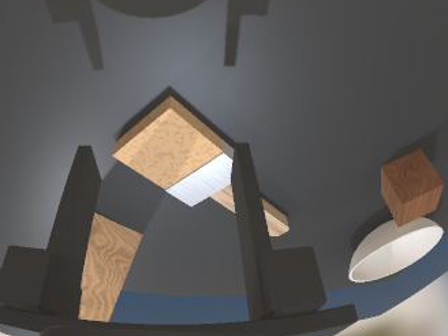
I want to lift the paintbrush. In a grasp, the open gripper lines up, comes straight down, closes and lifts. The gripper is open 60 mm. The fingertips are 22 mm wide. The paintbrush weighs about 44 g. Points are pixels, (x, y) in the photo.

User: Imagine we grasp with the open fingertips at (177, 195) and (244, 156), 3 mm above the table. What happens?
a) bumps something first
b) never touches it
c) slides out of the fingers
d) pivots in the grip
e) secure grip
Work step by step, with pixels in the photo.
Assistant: Way in: clear.
The fingers overlap it by 10 mm from their tips.
Width at the pads: 50 mm
Once gripped, the pads press on it head-on.
Weight: about 44 g
Center of mass: (211, 179), 1 mm horizontally from the middle of where it's gripped
The pads can hold that.
Answer: e
